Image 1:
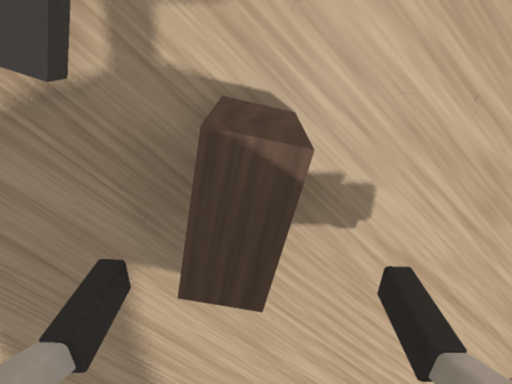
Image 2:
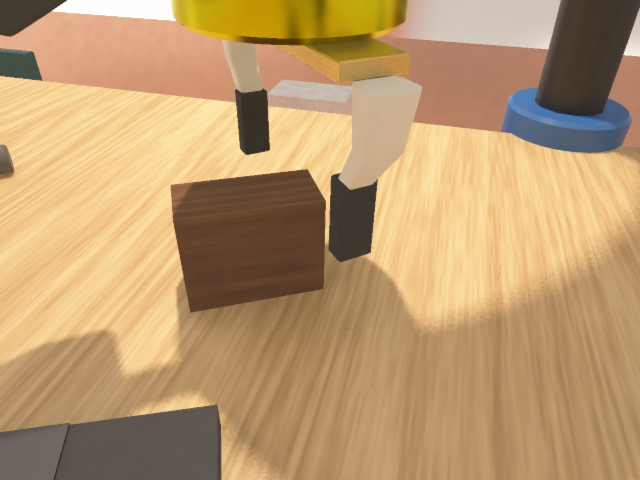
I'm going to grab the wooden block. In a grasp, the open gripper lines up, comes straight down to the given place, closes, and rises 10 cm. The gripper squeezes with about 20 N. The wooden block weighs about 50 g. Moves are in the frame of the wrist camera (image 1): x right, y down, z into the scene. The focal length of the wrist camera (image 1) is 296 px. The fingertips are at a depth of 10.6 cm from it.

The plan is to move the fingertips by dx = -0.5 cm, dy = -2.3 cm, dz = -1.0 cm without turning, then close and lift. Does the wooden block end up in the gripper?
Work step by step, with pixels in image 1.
Open fingertips: (100, 211) and (376, 218)
Their height above the table: 3.7 cm
Way in: clear.
The fingers overlap it by 1.0 cm from their tips.
Width at the pads: 3.1 cm
Once gripped, the pads press on it about 10° from head-on.
Weight: about 50 g
Center of mass: (241, 197), 0.1 cm horizontally from the middle of where it's gripped
The pads can hold that.
Answer: Yes.

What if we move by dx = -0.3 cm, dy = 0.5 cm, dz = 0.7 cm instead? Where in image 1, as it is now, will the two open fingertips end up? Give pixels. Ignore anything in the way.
(128, 281) and (364, 286)

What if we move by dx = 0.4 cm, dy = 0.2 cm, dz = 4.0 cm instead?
(171, 254) and (352, 259)

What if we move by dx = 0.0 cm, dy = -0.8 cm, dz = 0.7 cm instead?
(137, 247) and (372, 253)
